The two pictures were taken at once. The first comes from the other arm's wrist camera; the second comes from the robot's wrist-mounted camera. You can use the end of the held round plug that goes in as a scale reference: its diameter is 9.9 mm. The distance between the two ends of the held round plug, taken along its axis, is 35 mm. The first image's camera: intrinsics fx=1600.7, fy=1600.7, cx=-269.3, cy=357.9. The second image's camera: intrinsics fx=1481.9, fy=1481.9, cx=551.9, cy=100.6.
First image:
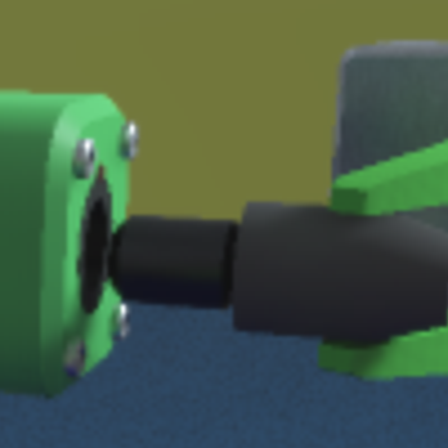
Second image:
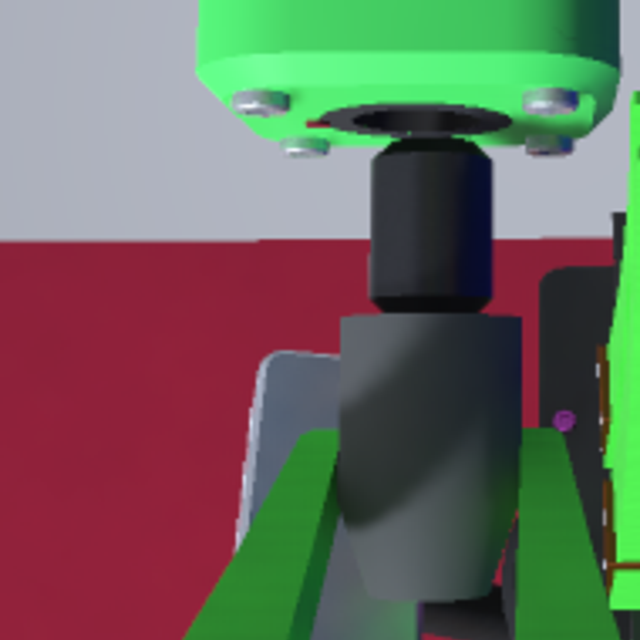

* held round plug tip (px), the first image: (115, 257)
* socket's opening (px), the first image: (95, 245)
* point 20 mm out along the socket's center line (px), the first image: (281, 257)
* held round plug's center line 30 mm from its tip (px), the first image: (402, 277)
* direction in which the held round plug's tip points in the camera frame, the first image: [-0.89, -0.10, 0.44]
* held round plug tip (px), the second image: (433, 143)
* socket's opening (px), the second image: (416, 121)
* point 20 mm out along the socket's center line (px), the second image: (413, 369)
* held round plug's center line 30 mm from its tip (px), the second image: (429, 527)
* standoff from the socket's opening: 2.0 mm
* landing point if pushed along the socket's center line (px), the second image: (433, 118)
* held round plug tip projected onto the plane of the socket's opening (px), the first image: (97, 256)

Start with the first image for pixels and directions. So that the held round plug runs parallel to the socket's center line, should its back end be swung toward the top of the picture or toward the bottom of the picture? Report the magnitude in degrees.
0°

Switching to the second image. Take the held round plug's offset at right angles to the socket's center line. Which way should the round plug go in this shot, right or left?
It should go left.
